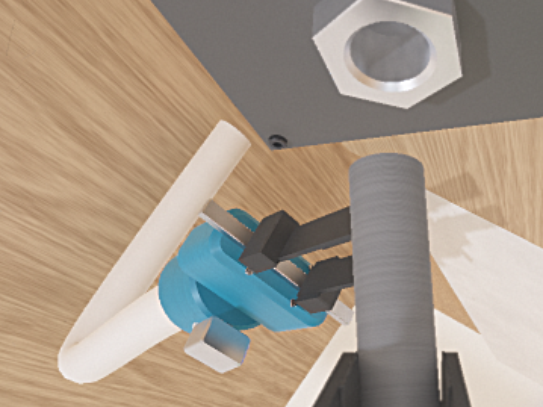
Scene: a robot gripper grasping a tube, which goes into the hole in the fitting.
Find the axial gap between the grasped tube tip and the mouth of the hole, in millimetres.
29
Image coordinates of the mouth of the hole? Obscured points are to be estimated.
(390, 59)
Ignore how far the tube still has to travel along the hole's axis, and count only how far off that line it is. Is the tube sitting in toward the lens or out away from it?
out
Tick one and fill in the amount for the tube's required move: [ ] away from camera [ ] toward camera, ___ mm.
Toward camera, 7 mm
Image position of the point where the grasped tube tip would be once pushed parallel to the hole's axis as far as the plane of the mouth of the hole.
(388, 78)
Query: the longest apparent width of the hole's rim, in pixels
81
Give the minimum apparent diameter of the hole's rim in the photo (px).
61
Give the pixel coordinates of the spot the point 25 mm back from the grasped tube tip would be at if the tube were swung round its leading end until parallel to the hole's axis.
(384, 258)
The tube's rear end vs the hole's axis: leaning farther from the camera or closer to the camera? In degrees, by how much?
5.1° farther
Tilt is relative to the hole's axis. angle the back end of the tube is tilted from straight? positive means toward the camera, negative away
-5.1°
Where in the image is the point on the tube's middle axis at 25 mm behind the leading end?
(391, 261)
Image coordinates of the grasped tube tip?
(386, 171)
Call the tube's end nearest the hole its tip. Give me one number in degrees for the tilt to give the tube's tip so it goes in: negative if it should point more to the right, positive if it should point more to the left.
-4.2°
